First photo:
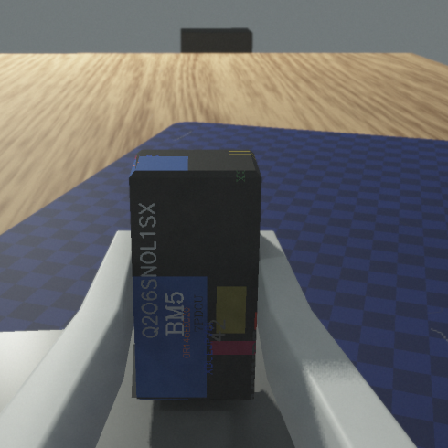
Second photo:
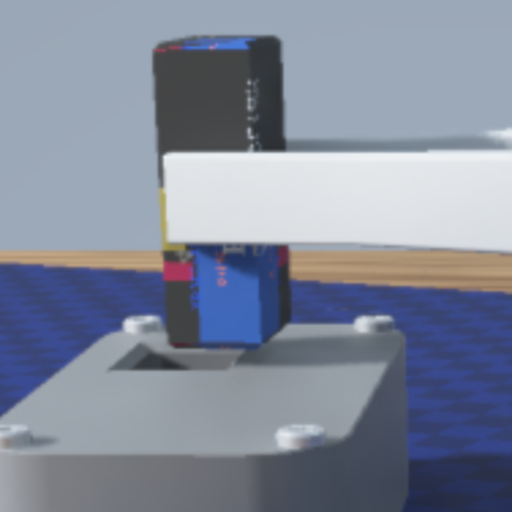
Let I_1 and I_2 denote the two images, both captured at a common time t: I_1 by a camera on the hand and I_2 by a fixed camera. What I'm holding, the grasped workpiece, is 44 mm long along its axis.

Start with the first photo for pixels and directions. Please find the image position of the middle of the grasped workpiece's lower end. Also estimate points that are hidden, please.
(195, 378)
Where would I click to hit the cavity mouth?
(193, 366)
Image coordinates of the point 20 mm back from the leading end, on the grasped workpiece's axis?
(195, 284)
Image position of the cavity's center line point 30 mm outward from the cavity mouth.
(193, 230)
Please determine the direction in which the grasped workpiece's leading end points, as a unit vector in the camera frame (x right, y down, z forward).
[0.00, 0.95, 0.31]
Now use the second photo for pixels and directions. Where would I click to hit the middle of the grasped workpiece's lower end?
(231, 338)
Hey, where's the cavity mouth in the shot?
(182, 355)
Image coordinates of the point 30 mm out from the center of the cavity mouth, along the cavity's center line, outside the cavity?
(171, 153)
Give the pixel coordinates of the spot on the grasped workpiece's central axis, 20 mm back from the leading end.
(225, 203)
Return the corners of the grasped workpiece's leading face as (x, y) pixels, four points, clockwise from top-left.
(175, 348), (207, 327), (284, 327), (256, 349)
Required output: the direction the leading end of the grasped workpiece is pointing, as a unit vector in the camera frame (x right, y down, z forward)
[0.02, 0.95, 0.30]
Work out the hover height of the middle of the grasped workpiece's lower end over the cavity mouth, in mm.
3
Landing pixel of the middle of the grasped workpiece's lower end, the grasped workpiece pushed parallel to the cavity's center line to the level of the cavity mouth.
(232, 355)
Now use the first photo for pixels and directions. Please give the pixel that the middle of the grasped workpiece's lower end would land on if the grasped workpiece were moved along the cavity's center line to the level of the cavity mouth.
(195, 390)
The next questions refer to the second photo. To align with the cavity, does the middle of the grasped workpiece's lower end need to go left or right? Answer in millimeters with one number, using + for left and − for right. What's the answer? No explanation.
8
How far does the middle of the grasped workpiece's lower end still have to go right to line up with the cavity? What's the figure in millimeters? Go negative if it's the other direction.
-8
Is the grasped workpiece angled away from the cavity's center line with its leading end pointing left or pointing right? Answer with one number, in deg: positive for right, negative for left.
0.0
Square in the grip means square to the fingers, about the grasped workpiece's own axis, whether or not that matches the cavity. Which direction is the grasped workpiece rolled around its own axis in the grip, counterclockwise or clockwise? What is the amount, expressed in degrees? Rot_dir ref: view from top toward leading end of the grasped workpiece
0.0°
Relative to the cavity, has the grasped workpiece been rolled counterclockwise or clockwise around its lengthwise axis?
Clockwise
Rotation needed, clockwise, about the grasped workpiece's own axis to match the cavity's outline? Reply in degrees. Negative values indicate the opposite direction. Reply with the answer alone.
-4.1
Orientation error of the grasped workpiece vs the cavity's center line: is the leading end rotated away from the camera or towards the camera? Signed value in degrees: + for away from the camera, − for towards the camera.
0.0
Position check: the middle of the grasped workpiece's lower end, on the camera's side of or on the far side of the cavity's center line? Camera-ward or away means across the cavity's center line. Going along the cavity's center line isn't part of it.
Camera's side
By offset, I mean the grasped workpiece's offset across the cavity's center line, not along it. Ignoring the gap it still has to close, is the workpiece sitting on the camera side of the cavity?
Yes
